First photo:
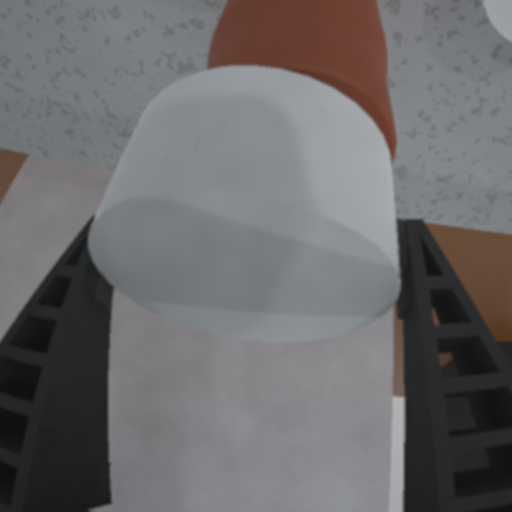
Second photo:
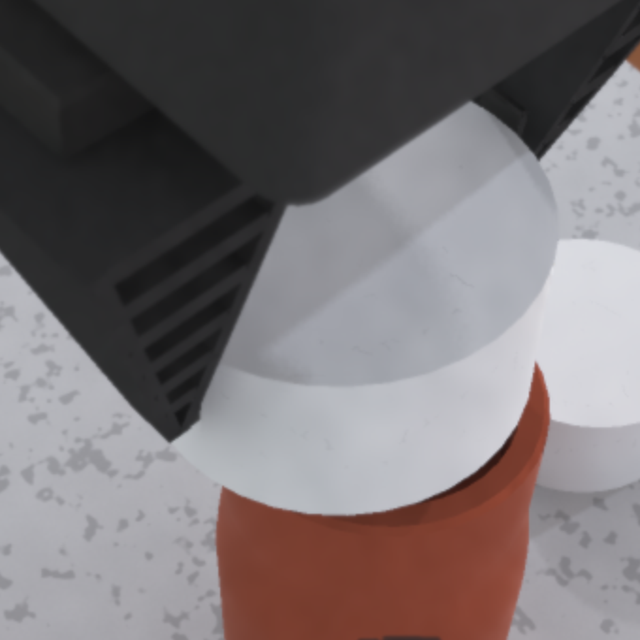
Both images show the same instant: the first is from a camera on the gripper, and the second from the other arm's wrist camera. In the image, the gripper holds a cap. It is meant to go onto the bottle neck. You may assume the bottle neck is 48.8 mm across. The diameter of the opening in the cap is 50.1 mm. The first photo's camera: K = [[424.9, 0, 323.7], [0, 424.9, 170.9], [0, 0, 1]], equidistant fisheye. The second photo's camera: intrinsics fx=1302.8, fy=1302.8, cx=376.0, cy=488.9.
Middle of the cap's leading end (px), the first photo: (259, 173)
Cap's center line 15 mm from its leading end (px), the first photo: (249, 234)
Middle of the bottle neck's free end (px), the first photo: (290, 153)
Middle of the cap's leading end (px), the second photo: (338, 352)
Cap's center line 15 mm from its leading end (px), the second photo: (338, 277)
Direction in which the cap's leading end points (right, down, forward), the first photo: [0.04, -0.74, 0.67]
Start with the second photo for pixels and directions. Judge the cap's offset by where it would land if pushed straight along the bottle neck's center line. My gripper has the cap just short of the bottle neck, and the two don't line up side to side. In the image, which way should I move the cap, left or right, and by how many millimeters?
Right, 6.9 mm
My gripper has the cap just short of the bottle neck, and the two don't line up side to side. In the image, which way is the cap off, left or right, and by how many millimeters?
Left, 6.9 mm
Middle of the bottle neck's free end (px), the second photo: (384, 393)
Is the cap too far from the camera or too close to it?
Too close to the camera, by 1.5 mm.
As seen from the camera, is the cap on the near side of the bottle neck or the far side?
near
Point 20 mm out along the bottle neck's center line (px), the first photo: (285, 225)
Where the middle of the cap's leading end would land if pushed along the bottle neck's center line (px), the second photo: (336, 398)
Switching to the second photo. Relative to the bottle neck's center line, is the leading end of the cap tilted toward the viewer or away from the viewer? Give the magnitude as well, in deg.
2° away
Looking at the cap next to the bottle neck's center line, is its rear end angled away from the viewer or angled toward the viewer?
Toward
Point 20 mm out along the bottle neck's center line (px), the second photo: (393, 297)
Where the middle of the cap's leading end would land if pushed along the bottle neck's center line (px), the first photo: (264, 140)
